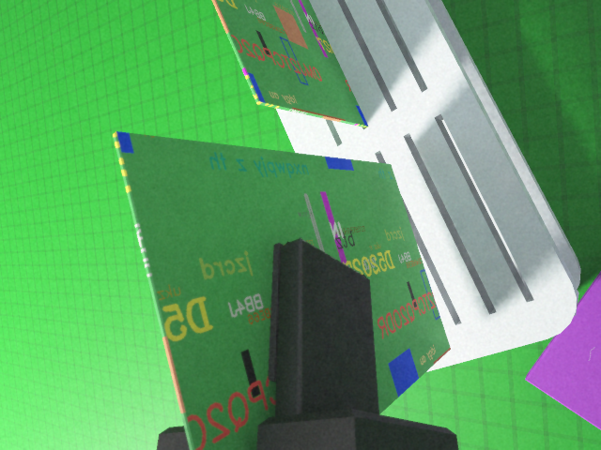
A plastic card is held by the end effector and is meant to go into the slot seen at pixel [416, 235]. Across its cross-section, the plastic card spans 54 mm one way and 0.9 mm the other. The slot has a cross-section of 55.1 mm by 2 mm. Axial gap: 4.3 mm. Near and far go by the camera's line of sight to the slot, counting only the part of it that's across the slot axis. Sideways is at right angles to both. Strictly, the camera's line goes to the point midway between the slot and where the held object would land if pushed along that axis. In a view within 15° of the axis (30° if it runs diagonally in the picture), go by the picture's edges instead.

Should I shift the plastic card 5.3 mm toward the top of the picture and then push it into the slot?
No. Tilt the plastic card's back end 2° toward the bottom of the picture, pivoting on its tip. Turn it 7° counterclockwise, as seen from its back end. Then make that move, and slide it straight in.

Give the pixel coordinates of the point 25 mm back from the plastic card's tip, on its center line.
(379, 266)

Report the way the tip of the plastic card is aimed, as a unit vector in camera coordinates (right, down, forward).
[0.57, -0.06, 0.82]

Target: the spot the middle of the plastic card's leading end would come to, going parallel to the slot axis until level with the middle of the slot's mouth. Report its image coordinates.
(423, 252)

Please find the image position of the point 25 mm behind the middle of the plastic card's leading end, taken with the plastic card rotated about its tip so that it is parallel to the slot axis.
(383, 269)

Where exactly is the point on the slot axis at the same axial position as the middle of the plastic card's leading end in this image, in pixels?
(411, 237)
